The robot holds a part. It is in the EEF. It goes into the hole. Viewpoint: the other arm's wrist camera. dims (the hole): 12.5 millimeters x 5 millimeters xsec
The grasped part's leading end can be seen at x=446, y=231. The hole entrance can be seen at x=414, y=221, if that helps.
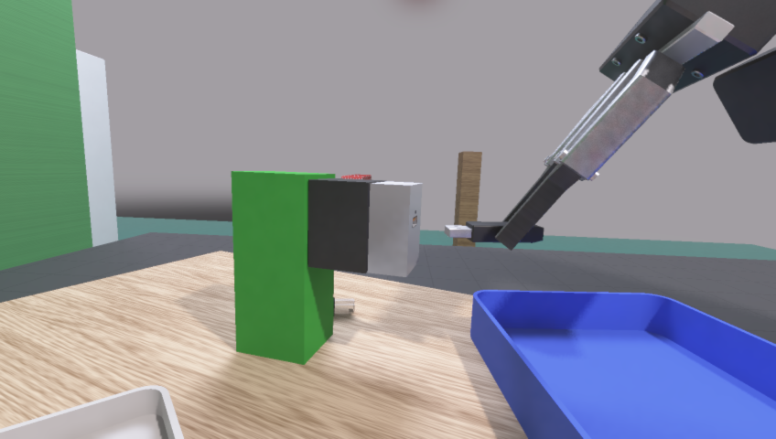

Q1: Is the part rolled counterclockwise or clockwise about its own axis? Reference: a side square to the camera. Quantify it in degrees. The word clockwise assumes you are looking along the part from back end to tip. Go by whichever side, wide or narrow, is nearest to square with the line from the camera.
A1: counterclockwise, 10°

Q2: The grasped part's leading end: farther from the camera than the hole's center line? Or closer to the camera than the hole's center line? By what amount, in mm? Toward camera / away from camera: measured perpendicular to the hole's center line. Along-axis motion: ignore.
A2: Unclear from this view: somewhere between 3.0 mm closer and 11.0 mm farther. I'd look again from closer, or from another side.

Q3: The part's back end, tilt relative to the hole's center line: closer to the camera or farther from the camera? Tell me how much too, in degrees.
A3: farther, 18°

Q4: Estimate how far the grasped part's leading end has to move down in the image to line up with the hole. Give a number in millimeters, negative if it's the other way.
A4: -4.0

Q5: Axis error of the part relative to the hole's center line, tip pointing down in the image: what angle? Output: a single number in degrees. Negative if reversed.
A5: 4

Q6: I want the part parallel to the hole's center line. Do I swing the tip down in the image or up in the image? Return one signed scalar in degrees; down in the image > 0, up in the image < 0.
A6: -4

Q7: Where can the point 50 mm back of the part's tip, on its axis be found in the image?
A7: x=536, y=232

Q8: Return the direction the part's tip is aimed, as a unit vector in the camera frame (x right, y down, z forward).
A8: [-1.00, -0.02, -0.06]

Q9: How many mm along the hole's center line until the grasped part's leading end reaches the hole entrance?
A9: 17.7 mm

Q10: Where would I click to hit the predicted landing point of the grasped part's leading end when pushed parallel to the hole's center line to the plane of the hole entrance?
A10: x=414, y=228
